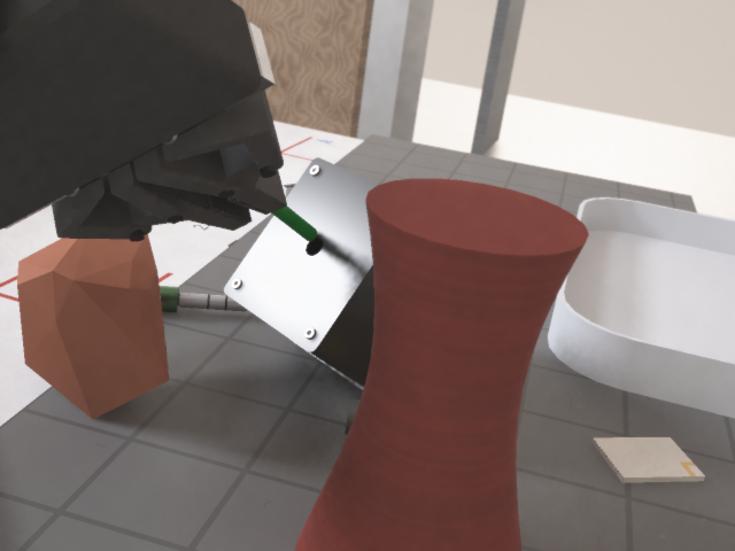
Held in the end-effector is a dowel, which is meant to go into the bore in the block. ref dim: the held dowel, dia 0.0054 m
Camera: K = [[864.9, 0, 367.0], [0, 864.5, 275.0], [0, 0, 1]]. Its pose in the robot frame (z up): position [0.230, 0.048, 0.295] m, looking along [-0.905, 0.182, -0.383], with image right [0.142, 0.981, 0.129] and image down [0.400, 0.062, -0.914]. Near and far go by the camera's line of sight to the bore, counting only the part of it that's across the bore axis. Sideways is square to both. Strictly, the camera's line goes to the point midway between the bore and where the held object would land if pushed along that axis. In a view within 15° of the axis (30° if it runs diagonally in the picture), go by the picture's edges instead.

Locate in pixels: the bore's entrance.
(314, 246)
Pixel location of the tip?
(311, 235)
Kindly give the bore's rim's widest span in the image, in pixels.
20
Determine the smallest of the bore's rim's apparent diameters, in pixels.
14
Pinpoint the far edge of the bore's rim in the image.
(309, 242)
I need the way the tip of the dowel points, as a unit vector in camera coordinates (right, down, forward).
[0.51, 0.40, 0.76]
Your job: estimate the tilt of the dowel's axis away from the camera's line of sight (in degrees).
45
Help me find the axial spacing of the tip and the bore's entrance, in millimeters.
1.4
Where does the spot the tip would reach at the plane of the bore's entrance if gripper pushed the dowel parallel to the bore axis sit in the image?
(313, 236)
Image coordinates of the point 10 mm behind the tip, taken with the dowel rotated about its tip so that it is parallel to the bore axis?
(295, 221)
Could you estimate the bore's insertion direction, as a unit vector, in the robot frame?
[-0.43, 0.66, -0.61]
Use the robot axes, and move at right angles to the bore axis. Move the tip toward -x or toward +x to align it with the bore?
+x
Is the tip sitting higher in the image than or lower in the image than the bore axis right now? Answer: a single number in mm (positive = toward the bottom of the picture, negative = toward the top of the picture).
-2.6
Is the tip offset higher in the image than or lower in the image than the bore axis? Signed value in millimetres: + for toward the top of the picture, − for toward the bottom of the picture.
2.6
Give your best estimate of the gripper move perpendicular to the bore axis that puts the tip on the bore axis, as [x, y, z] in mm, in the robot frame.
[3.6, 0.2, -2.4]
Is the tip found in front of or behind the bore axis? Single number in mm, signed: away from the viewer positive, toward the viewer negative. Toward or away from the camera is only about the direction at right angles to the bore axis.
3.5
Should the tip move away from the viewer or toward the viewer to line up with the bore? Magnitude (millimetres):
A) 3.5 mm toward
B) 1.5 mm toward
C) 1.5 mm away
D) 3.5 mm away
A
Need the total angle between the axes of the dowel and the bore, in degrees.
2
